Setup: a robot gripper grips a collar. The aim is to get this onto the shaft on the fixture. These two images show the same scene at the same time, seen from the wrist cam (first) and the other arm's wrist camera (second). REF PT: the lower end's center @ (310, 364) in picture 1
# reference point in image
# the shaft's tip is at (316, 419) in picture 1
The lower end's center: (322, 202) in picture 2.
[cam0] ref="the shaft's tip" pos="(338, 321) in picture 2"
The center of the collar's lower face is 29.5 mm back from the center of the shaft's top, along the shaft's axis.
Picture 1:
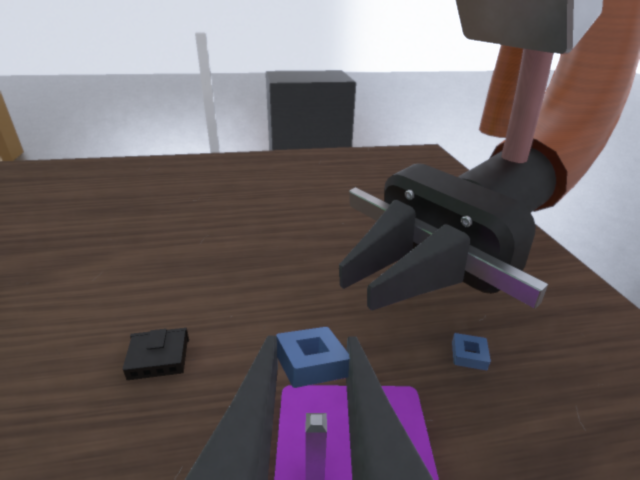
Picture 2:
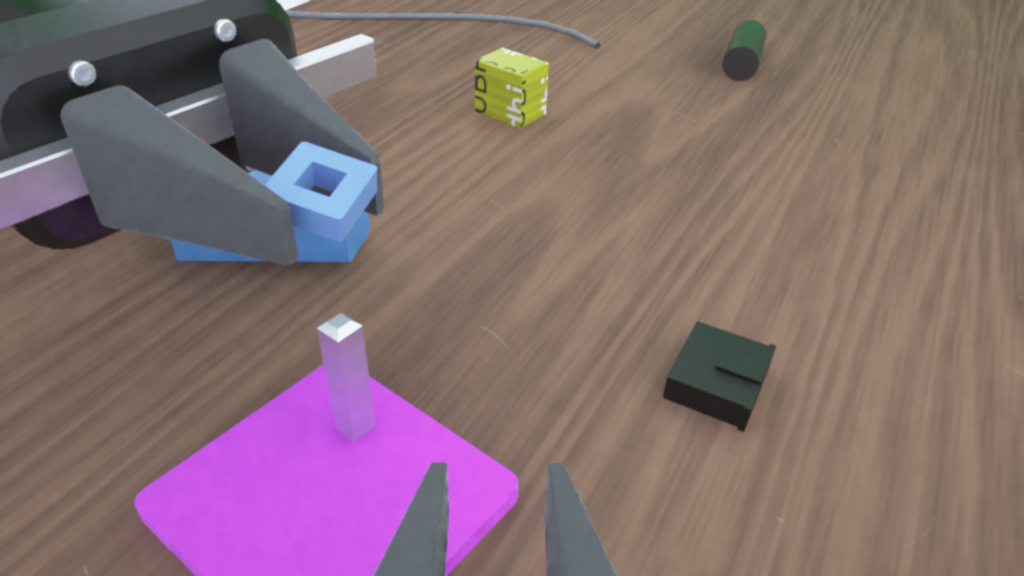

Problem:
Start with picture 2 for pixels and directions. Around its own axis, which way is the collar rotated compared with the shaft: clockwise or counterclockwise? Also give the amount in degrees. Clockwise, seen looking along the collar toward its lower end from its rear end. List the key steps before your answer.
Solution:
Across its lower end, its midline runs from (284, 189) to (360, 216)
Matched to the shaft, that would run from (294, 181) to (350, 225)
So it's rolled about 22° counterclockwise
So: counterclockwise, 22°
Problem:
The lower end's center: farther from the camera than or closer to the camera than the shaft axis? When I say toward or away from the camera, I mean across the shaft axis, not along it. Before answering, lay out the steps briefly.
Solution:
Picture 2: lower end at (322, 202), shaft at (338, 321)
Picture 1: lower end at (310, 364), shaft at (316, 419)
Let g be the gap along the axis, d the offset away from picture 2's camera, and s the offset to the right in picture 2
s ≈ 0.5 mm
In picture 2 it looks 24.4 mm out along the axis: 0.76 g + 0.65 d = 24.4
In picture 1 it looks 14.6 mm out along the axis: 0.56 g - 0.69 d + 0.47 s = 14.6
Solving: g = 29.5 mm, d = 3.1 mm
So: farther
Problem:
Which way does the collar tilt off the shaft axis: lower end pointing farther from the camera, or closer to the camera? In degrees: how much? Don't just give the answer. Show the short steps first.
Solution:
If it were straight, the collar would be seen about 59° from end-on
It's seen about 46° from end-on
Its rear end leans 59 - 46 = 13° closer to the camera, so its lower end points farther from the camera
So: farther, 13°
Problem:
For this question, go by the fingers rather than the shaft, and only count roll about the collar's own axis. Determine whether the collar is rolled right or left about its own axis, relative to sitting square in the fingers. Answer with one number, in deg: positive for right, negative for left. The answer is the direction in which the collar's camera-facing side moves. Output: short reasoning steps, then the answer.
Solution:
Across its lower end, its midline runs from (284, 189) to (360, 216)
Square in the fingers, that would run from (294, 181) to (350, 225)
So it's rolled about 22° right
So: 22
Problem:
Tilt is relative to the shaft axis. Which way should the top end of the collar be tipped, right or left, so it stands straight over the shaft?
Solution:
It should be tipped left.
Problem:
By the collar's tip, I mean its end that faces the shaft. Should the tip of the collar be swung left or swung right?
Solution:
It should be swung right.
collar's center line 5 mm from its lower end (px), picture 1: (312, 350)
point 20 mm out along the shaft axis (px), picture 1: (317, 380)
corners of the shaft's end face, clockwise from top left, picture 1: (310, 414), (321, 414), (322, 424), (310, 424)
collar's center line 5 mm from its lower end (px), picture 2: (321, 184)
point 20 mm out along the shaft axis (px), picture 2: (327, 249)
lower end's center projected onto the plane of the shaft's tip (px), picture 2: (339, 312)
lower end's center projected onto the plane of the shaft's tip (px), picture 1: (309, 425)
